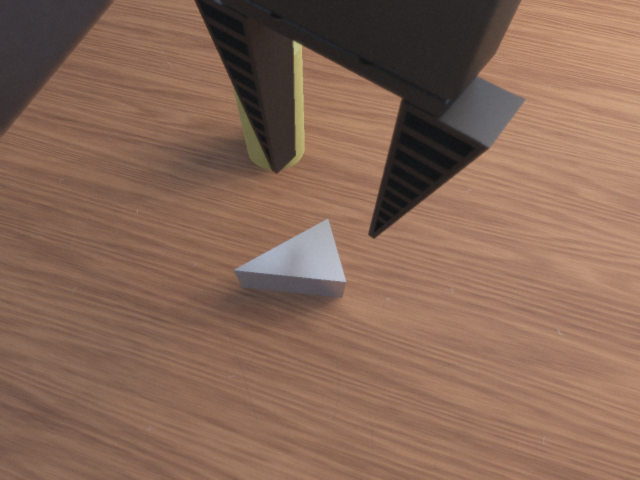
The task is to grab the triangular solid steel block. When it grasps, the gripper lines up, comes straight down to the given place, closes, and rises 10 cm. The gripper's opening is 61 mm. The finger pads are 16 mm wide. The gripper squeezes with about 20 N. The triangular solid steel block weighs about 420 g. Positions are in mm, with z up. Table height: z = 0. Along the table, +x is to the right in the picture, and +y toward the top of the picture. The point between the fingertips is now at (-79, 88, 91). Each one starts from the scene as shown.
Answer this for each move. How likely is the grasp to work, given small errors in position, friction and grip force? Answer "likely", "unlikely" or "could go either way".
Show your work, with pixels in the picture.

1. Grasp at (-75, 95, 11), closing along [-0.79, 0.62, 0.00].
Open fingertips: (299, 224) and (365, 271)
Their height above the table: 11 mm
Way in: clear.
The fingers overlap it by 21 mm from their tips.
They meet a corner or a slope.
That's too steep for friction to hold.
Answer: unlikely

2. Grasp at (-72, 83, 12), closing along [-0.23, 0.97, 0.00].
Open fingertips: (325, 225) and (347, 300)
Their height above the table: 12 mm
Way in: clear.
The fingers overlap it by 21 mm from their tips.
Width at the pads: 48 mm
Once gripped, the pads press on it head-on.
Weight: about 420 g
Center of mass: (303, 265), 22 mm horizontally from the middle of where it's gripped
The pads can hold that.
Answer: likely

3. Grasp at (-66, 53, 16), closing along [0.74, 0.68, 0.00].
Open fingertips: (311, 330) and (376, 271)
Their height above the table: 16 mm
Way in: clear.
The fingers overlap it by 17 mm from their tips.
They meet a corner or a slope.
That's too steep for friction to hold.
Answer: unlikely

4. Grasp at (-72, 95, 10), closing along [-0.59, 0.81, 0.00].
Open fingertips: (311, 218) and (361, 278)
Their height above the table: 10 mm
Way in: clear.
The fingers overlap it by 22 mm from their tips.
They meet a corner or a slope.
That's too steep for friction to hold.
Answer: unlikely

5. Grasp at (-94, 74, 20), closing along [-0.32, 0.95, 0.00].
Open fingertips: (291, 231) and (318, 309)
Their height above the table: 20 mm
Way in: clear.
The fingers overlap it by 12 mm from their tips.
Width at the pads: 37 mm
Once gripped, the pads press on it about 20° from head-on.
Weight: about 420 g
Center of mass: (303, 265), 1 mm horizontally from the middle of where it's gripped
The pads can hold that.
Answer: likely

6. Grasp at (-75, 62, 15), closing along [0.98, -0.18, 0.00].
Open fingertips: (288, 279) and (375, 295)
Their height above the table: 15 mm
Way in: a finger hits the triangular solid steel block at (289, 259).
Answer: unlikely

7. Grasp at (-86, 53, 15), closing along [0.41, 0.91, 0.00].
Open fingertips: (297, 341) and (334, 262)
Their height above the table: 15 mm
Way in: a finger hits the triangular solid steel block at (336, 247).
Answer: unlikely
